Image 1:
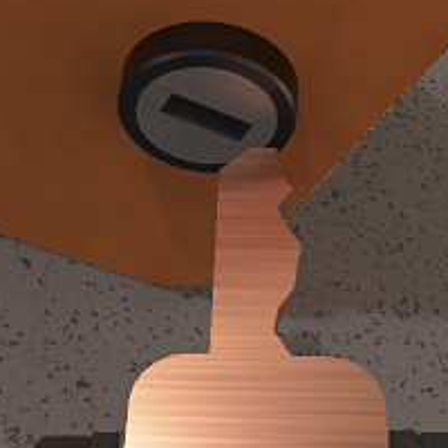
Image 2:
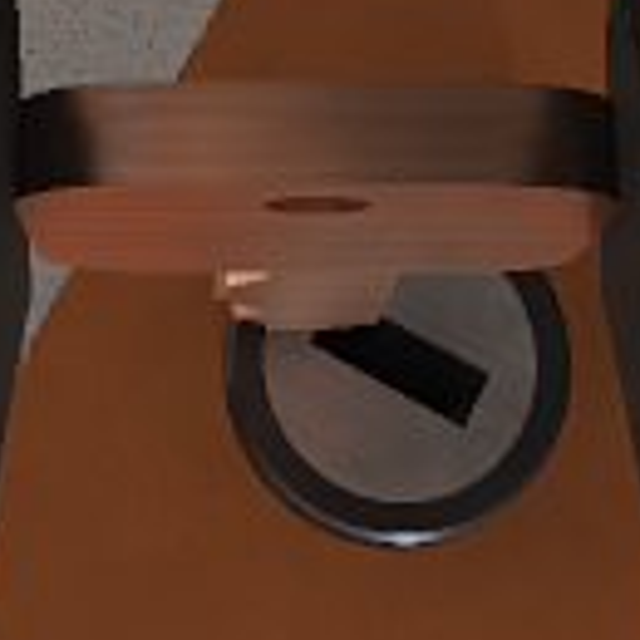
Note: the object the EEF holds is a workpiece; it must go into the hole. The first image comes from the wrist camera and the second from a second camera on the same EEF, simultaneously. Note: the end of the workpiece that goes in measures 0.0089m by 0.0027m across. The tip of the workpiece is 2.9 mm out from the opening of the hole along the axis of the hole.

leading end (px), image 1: (263, 156)
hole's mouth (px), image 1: (206, 118)
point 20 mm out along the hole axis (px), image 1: (189, 275)
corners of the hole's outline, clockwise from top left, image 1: (172, 92), (253, 124), (239, 142), (159, 111)
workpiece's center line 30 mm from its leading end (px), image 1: (257, 408)
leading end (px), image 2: (290, 304)
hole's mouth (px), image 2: (399, 359)
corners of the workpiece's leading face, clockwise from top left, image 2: (265, 277), (315, 278), (315, 330), (265, 330)
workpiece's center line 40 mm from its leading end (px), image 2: (314, 173)
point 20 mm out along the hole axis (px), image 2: (440, 304)
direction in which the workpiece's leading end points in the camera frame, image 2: [-0.01, 0.37, 0.93]
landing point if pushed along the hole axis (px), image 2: (287, 311)
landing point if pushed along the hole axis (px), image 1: (264, 135)
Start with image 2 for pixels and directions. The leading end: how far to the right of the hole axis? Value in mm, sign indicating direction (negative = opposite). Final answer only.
-6
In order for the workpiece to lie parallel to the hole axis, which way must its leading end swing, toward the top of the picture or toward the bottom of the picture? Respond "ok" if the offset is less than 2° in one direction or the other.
ok
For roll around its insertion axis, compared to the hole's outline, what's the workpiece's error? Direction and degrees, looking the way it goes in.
Counterclockwise 27.9°
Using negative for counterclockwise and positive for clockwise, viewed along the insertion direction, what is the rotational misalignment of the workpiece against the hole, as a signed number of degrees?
-27.9°
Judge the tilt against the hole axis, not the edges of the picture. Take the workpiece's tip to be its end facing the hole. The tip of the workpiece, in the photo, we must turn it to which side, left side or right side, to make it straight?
left
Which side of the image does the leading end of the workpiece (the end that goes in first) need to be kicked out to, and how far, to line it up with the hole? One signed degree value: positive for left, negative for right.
1.9°
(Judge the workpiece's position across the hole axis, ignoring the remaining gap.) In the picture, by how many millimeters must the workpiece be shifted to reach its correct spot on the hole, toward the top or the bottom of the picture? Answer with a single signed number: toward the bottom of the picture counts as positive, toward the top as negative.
+2 mm
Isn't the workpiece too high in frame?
Yes
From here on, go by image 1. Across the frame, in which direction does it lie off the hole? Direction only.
right
